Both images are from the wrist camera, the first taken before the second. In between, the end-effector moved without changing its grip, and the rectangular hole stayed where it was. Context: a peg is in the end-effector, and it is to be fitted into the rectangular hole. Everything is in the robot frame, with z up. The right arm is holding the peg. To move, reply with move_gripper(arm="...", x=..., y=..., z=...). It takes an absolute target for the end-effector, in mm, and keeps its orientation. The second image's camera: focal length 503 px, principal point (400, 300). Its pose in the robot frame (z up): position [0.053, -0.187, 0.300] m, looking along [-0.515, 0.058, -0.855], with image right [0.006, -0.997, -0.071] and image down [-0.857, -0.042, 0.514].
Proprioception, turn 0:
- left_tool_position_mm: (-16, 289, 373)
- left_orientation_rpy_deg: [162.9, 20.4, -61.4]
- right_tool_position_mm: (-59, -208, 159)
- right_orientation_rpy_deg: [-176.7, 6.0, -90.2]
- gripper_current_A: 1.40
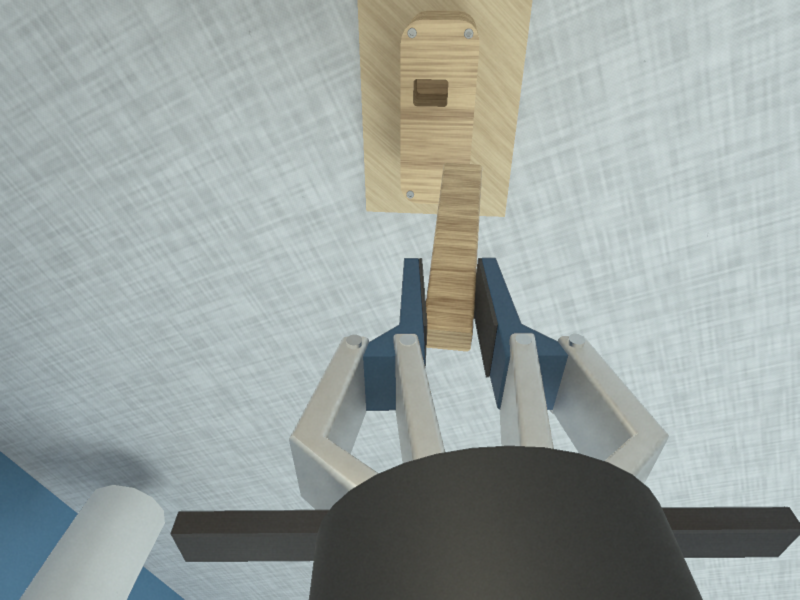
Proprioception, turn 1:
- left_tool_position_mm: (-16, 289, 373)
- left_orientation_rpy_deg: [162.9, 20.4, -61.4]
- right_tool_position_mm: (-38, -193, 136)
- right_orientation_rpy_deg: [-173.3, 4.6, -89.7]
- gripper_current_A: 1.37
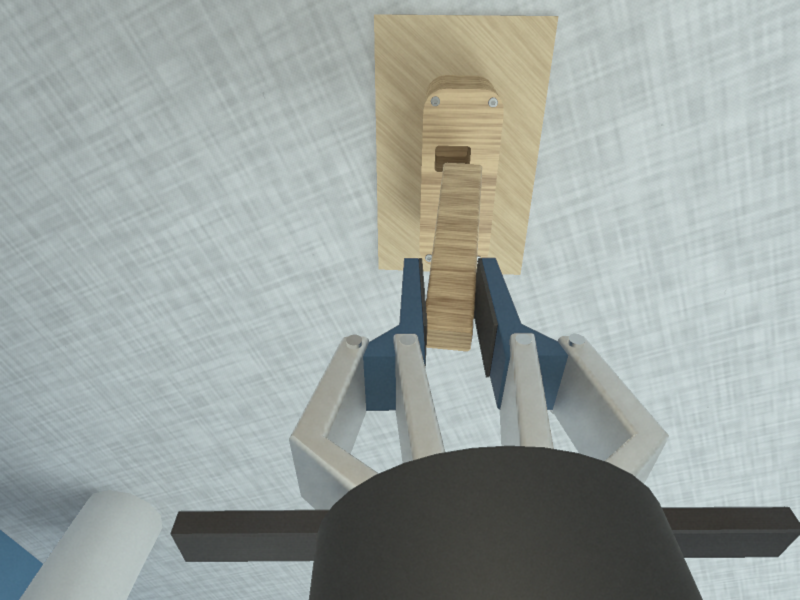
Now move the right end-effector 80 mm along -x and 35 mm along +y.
move_gripper(arm="right", x=-118, y=-158, z=136)
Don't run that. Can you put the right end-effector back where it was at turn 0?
move_gripper(arm="right", x=-59, y=-208, z=159)
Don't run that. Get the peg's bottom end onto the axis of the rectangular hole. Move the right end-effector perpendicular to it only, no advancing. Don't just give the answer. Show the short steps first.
Now at (-38, -193, 136)
Move by (0, 4, 0)
x: -38 + 0 = -38
y: -193 + 4 = -189
z: 136 + 0 = 136
=> move_gripper(arm="right", x=-38, y=-189, z=136)
